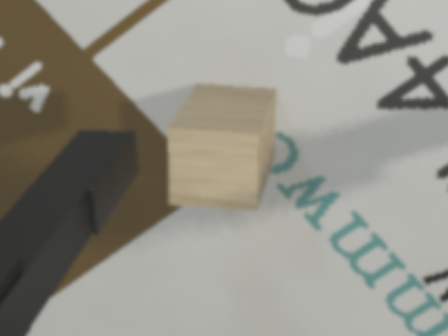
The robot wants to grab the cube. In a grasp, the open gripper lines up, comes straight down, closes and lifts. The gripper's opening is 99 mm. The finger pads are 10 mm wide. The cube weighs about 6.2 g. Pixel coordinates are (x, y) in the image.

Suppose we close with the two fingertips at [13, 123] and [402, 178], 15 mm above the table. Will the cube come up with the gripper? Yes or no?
Yes
